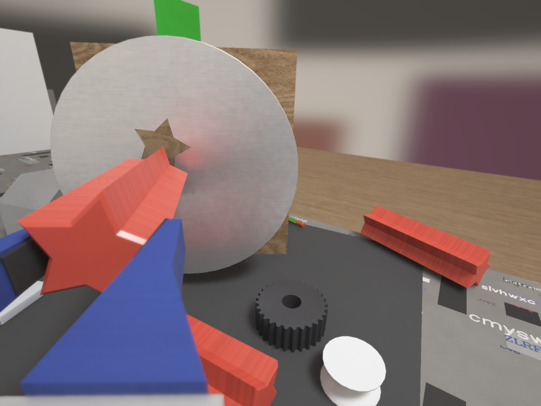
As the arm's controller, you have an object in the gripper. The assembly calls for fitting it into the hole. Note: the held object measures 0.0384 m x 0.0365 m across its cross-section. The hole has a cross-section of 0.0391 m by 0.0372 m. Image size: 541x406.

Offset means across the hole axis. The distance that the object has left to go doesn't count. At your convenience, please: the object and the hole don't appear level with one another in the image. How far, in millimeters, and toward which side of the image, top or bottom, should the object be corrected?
Toward the top, 17 mm
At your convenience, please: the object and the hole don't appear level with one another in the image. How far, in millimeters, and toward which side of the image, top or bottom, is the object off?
Toward the bottom, 17 mm
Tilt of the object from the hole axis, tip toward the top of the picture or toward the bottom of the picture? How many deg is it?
down, 4°
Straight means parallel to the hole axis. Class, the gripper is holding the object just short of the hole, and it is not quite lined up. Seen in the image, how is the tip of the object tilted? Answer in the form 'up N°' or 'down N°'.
down 4°
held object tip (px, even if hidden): (157, 174)
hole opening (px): (161, 146)
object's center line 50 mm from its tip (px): (142, 193)
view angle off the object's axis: 15°
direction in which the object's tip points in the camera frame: [-0.21, -0.29, 0.93]
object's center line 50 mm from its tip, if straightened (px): (126, 200)
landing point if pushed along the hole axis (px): (162, 170)
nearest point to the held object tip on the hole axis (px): (156, 149)
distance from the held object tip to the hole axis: 17 mm
